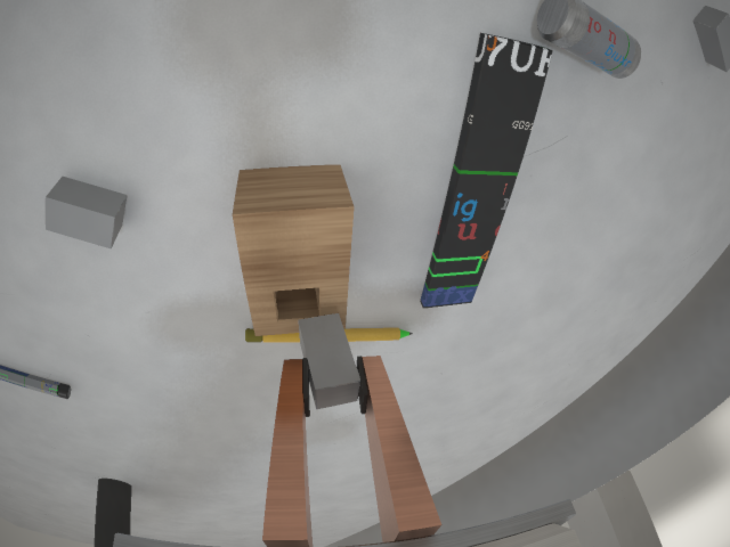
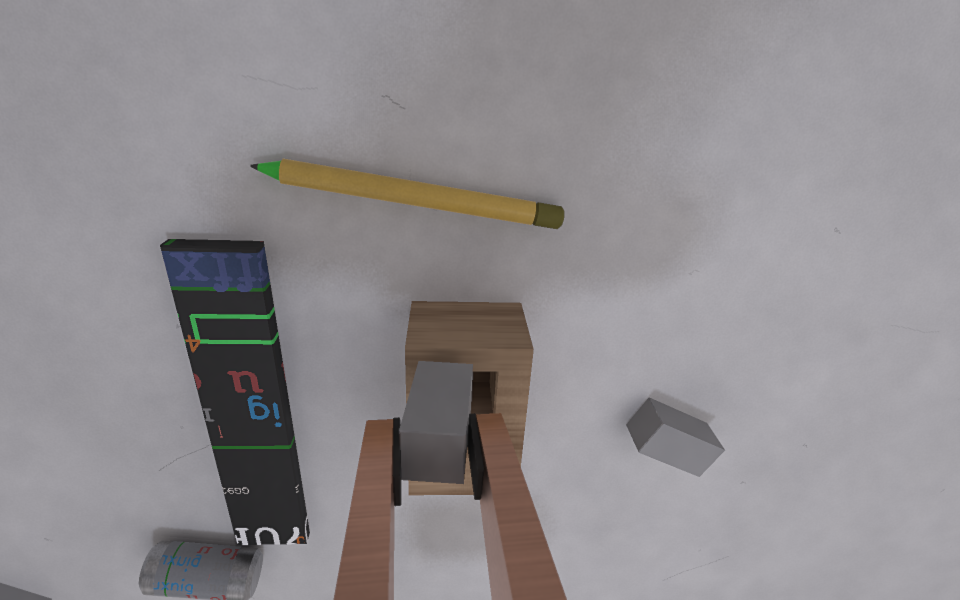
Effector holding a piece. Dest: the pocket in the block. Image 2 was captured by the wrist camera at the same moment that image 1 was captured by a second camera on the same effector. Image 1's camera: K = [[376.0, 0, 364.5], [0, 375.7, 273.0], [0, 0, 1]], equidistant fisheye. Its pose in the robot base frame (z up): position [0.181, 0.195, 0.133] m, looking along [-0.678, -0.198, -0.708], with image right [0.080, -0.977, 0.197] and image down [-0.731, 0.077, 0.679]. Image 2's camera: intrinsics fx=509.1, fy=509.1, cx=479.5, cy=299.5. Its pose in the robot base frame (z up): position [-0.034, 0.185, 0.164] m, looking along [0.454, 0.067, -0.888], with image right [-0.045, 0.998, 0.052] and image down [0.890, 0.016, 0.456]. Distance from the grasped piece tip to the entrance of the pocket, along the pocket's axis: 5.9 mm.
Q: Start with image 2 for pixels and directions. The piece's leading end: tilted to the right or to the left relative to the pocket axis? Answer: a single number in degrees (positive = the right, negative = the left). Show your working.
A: Leading end at x=445, y=384
30 mm back along its center line: x=433, y=453
If it were straight, that would be at x=444, y=456
The difference has a component of 11.4 px to the left
At about 3.99 px/mm, that's 11.4 / 3.99 = 2.9 mm
Its rear end leans asin(2.9 / 30) = 6° that way, so its leading end points to the right
Final answer: 6
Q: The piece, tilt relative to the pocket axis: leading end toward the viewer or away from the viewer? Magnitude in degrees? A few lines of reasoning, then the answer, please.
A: If it were straight, the piece would be seen about 37° from end-on
It's seen about 35° from end-on
Its rear end leans 37 - 35 = 2° toward the viewer, so its leading end points away from the viewer
Final answer: 2° away
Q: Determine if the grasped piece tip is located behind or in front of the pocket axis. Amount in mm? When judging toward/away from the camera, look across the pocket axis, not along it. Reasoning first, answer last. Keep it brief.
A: Image 2: leading end at x=445, y=384, pocket at x=468, y=394
Image 1: leading end at x=318, y=328, pocket at x=298, y=305
Let g be the gap along the axis, d the offset away from image 2's camera, and s the offset to the right in image 2
s ≈ -7.1 mm
In image 2 it looks -3.4 mm out along the axis: 0.61 g + 0.79 d + 0.03 s = -3.4
In image 1 it looks 10.1 mm out along the axis: 0.74 g - 0.67 d + 0.01 s = 10.1
Solving: g = 5.9 mm, d = -8.6 mm
Final answer: 8.6 mm in front
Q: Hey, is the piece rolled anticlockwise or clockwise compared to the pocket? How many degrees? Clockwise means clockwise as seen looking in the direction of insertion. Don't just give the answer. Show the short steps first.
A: Across its leading end, its midline runs from x=418, y=382 to x=471, y=386
Matched to the pocket, that would run from x=418, y=382 to x=471, y=386
So it's rolled about 0°
Final answer: 0°
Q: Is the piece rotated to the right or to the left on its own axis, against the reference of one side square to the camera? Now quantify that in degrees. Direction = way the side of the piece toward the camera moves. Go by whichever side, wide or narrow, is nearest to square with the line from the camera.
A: 8° left
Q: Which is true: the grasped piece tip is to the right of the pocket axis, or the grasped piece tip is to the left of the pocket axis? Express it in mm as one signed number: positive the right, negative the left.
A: -7.1
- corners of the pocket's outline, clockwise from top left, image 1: x=274, y=292, x=319, y=288, x=319, y=317, x=278, y=321
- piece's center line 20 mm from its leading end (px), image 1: x=330, y=369
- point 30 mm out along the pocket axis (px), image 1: x=305, y=368
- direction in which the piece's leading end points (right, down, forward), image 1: [-0.29, -0.69, 0.67]
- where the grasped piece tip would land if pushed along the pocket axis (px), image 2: x=445, y=373
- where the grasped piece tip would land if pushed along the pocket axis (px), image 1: x=316, y=317
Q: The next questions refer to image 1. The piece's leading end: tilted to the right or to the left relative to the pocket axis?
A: left
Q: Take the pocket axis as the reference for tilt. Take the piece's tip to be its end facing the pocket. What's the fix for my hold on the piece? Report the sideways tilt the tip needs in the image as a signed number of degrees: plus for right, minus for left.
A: 5°
